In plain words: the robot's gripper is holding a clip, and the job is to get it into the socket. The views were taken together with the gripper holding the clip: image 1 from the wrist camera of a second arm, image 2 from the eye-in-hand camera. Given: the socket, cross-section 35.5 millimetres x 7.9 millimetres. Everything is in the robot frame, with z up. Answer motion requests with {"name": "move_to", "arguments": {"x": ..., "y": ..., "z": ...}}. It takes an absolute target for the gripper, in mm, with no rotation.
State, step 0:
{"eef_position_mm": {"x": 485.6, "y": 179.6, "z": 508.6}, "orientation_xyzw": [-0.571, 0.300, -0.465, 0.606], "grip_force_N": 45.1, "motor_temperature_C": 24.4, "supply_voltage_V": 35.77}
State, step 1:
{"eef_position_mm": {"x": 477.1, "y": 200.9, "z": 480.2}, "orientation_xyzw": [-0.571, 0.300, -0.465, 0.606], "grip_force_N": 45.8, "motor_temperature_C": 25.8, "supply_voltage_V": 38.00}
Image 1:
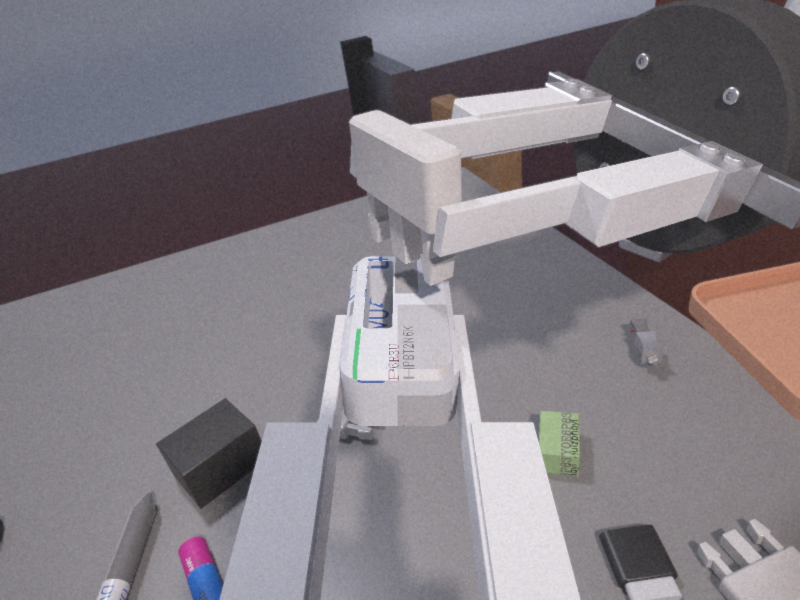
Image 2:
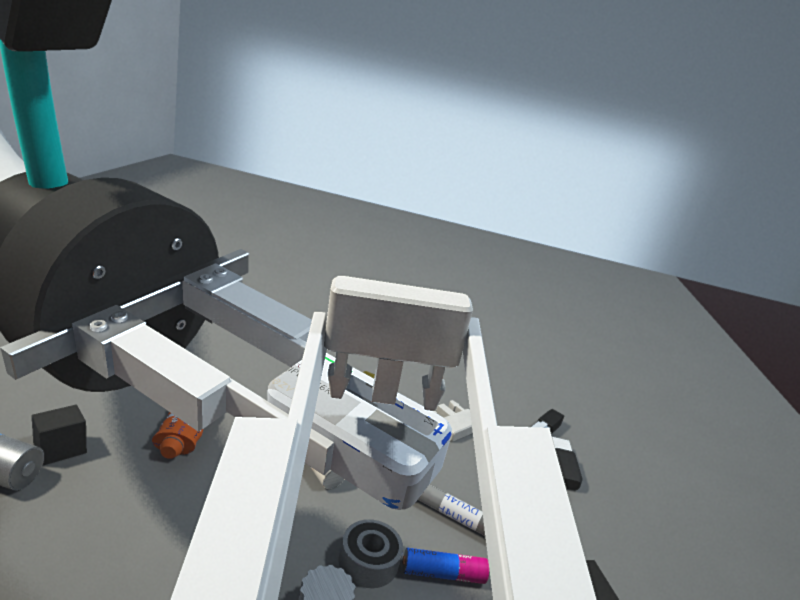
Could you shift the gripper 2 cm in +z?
{"name": "move_to", "arguments": {"x": 477.1, "y": 200.9, "z": 500.2}}
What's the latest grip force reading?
45.8 N
